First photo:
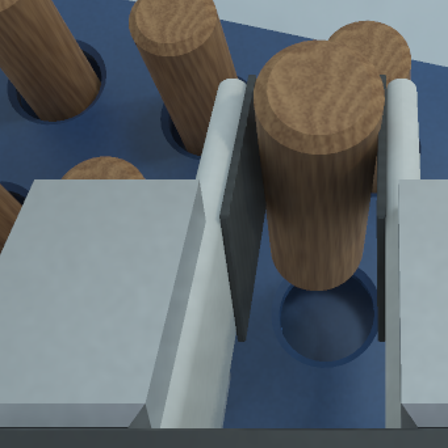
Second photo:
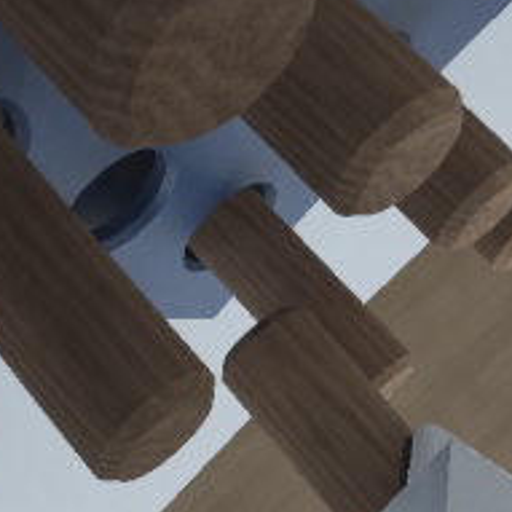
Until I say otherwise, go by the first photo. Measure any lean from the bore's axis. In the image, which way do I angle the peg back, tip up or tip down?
Tip up

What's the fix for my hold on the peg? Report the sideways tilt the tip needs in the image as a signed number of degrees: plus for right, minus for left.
4°

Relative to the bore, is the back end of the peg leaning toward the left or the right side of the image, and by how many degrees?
Toward the right side, 4 degrees

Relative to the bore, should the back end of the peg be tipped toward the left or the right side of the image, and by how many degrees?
Toward the left side, 4 degrees

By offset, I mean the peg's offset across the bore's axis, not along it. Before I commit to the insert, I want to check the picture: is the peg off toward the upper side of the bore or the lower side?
It's off toward the upper side in the picture.

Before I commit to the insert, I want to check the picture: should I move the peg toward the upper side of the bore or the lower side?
Move it toward the lower side in the picture.

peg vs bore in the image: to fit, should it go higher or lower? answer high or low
low
